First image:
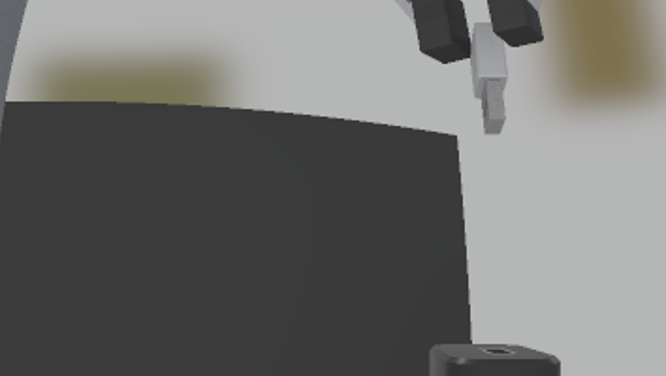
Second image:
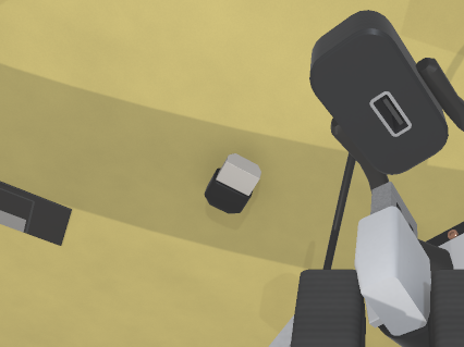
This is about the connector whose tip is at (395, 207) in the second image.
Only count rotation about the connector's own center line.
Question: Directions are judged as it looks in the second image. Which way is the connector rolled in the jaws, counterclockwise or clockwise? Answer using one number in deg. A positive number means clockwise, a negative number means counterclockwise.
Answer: -27
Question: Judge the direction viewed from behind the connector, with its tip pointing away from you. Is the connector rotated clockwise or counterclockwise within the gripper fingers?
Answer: Counterclockwise
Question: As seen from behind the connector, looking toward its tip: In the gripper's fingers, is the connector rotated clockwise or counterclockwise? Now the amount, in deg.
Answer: Counterclockwise, 27 degrees
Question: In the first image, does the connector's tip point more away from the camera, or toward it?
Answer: Toward
